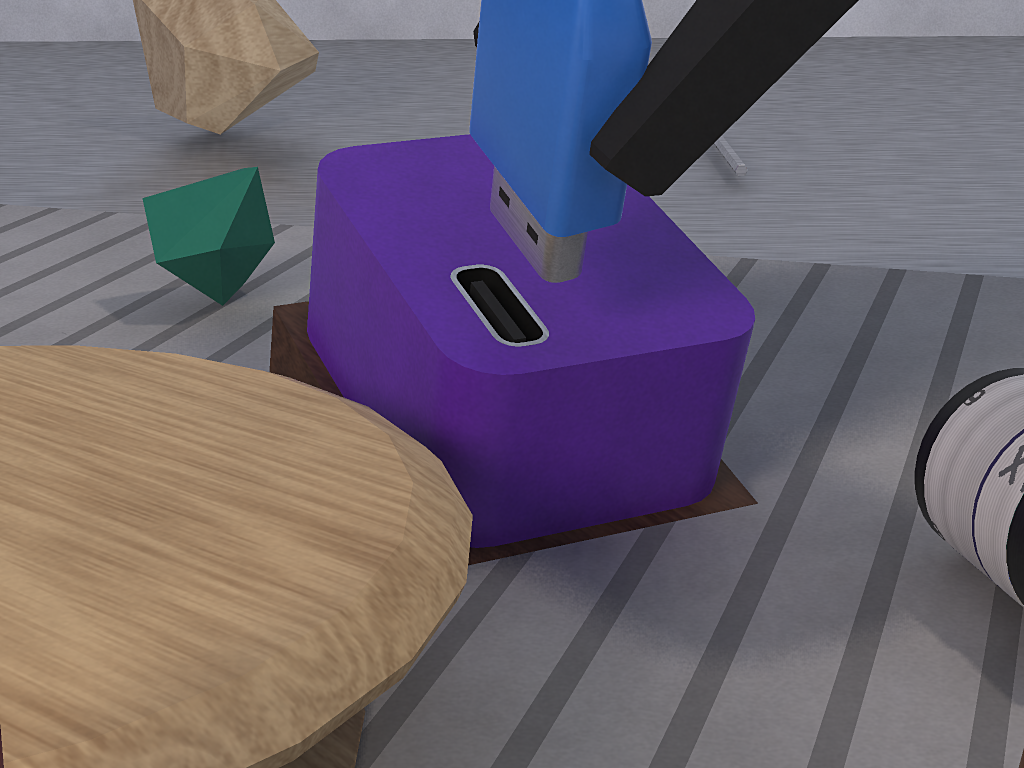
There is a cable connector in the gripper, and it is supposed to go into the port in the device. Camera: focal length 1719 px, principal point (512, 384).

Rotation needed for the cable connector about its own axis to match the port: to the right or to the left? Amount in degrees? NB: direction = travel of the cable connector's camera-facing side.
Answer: left, 3.1 degrees
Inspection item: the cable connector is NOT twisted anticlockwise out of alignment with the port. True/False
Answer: False
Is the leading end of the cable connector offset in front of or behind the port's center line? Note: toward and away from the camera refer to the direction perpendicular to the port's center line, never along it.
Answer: in front
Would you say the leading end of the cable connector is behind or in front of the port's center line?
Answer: in front
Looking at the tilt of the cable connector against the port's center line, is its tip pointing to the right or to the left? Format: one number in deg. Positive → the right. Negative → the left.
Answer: 1.0
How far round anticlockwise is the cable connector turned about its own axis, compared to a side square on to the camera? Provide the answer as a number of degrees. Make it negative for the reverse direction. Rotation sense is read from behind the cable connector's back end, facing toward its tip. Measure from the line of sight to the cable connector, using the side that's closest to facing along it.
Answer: 32.2
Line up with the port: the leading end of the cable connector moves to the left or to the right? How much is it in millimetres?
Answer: left, 3 mm
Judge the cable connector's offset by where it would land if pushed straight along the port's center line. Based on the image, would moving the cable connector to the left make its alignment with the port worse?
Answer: No
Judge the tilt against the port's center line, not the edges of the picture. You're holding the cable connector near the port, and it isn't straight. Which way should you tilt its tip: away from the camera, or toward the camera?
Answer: toward
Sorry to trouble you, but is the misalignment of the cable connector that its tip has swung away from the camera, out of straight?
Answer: Yes
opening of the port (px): (498, 304)
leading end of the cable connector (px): (534, 239)
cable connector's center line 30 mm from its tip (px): (560, 40)
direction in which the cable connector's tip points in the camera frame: [-0.09, 0.72, 0.69]
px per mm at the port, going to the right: 7.5
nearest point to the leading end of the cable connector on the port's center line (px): (509, 228)
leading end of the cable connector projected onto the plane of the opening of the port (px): (523, 315)
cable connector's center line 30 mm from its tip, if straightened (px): (567, 23)
